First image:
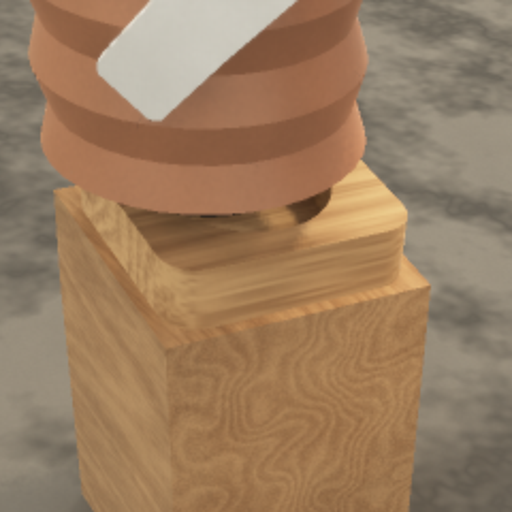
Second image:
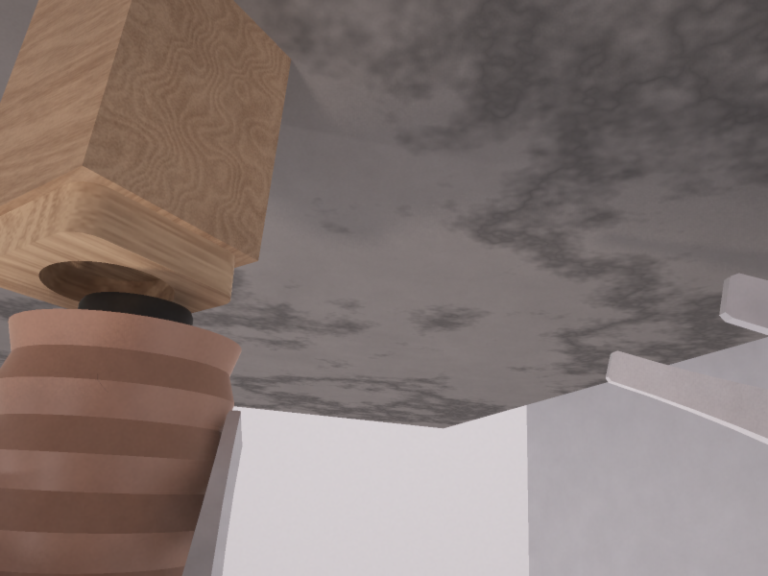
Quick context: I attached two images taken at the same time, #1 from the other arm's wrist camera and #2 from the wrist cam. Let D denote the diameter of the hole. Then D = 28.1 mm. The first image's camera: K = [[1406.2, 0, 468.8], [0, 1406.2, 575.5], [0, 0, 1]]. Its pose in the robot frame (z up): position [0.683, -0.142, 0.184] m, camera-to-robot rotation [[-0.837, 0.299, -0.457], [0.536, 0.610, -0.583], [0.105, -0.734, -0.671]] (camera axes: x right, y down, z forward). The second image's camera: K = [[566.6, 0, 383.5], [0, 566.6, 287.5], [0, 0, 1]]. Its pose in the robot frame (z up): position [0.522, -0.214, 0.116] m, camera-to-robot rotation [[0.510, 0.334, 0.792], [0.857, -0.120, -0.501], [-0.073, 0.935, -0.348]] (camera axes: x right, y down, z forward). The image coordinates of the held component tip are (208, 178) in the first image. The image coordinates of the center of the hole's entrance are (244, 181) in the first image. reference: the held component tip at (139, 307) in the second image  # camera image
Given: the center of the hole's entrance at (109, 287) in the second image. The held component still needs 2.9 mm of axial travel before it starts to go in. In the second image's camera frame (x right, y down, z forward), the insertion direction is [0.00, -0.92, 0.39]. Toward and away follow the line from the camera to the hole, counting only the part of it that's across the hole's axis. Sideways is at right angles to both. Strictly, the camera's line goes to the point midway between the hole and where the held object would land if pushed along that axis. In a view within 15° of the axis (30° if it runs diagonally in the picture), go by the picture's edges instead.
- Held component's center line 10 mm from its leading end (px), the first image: (205, 118)
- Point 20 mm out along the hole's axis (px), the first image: (248, 64)
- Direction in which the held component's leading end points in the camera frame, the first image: [-0.08, 0.72, 0.69]
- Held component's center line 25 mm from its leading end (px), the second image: (117, 417)
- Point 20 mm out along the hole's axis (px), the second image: (92, 374)
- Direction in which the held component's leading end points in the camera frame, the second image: [0.05, -0.95, 0.32]
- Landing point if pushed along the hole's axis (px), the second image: (141, 296)
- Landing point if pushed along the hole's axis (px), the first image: (208, 194)

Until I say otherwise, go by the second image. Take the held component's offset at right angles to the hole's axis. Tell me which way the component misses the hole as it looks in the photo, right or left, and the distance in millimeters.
Right, 6.8 millimeters

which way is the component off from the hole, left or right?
right

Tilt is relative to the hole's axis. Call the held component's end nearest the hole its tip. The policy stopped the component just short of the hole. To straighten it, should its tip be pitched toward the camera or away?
Its tip should be pitched away from the camera.

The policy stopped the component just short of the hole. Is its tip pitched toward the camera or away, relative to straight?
Its tip is pitched toward the camera.

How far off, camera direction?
2.5 mm too far from the camera.

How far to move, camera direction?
2.5 mm toward the camera.

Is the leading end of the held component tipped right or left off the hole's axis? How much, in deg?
0.7 degrees right
